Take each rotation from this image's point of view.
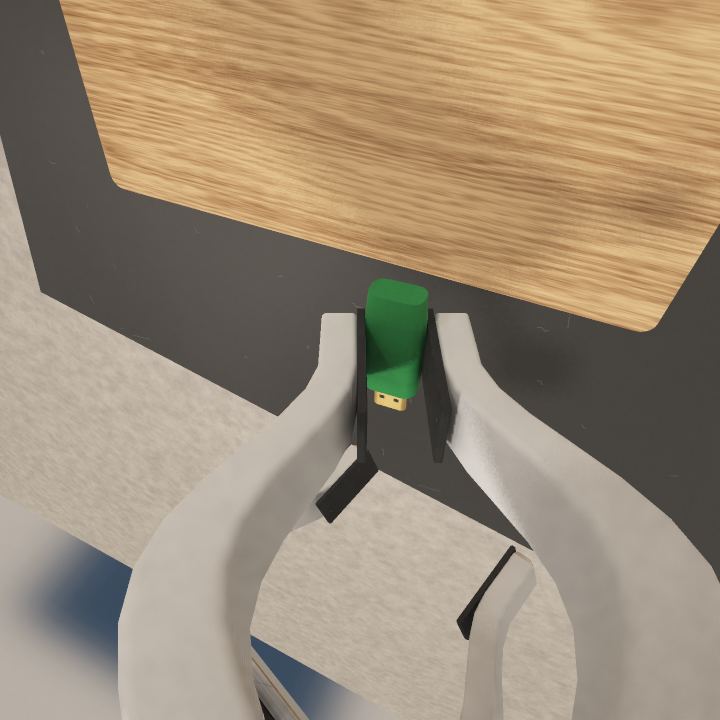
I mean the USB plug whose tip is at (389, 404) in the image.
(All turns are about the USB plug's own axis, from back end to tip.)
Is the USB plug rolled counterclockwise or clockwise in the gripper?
clockwise

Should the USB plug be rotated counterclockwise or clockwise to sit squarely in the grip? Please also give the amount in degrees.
22.2° counterclockwise
